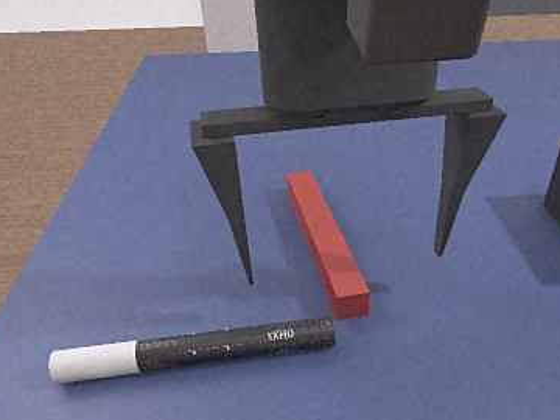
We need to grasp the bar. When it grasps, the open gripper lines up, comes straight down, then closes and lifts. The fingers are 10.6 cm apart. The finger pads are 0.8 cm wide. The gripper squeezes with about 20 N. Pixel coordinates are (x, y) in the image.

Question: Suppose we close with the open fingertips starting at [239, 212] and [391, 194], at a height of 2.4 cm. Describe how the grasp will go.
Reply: The fingers miss it, and close on air.
